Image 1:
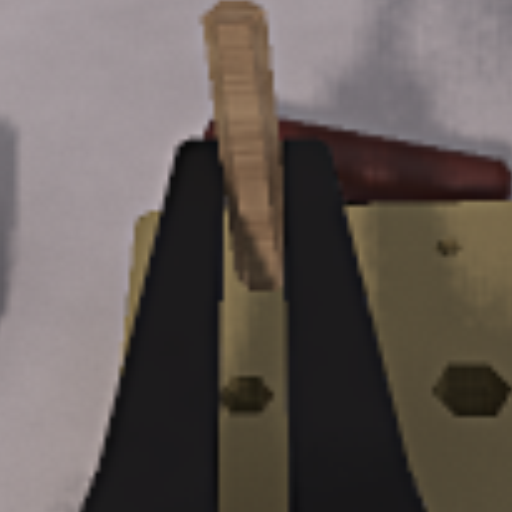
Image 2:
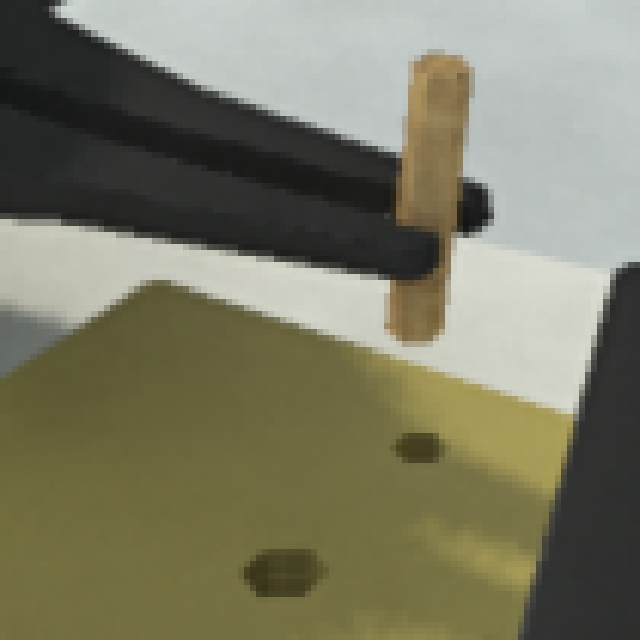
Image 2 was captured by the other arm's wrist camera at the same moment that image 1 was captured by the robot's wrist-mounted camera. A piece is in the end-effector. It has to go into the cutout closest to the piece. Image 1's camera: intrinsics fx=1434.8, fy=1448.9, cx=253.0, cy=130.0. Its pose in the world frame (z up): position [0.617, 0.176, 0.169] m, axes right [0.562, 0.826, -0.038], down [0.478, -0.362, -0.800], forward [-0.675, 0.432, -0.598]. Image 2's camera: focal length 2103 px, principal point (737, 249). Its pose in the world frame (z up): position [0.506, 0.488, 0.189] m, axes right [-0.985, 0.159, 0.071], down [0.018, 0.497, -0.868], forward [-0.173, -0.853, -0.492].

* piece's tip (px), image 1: (264, 277)
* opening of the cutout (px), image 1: (245, 395)
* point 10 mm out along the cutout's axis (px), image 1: (242, 344)
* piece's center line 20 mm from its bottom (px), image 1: (249, 148)
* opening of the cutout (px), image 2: (420, 448)
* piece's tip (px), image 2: (413, 332)
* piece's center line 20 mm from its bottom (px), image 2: (428, 198)
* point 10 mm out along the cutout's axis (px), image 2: (420, 387)
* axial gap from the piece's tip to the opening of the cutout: 20.9 mm
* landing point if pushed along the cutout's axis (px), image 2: (414, 462)
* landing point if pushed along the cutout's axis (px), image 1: (269, 389)

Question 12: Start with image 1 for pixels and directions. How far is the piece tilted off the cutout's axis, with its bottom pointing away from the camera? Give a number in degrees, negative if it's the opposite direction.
-5

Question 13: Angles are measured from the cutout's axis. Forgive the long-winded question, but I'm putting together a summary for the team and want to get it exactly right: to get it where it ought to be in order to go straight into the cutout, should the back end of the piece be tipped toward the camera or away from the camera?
Toward

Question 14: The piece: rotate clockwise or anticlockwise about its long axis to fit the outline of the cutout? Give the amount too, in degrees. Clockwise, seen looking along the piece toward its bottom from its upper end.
Hard to tell from this view: probably between 8° clockwise and 20° anticlockwise. I'd look again from closer, or from another side.

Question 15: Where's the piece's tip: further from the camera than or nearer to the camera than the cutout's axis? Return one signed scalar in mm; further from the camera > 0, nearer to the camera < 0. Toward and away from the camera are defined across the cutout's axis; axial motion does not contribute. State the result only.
+1.0

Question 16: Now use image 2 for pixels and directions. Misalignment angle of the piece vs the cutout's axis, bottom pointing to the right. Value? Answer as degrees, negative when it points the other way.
-6

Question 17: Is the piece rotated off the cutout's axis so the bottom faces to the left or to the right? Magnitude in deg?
left, 6°
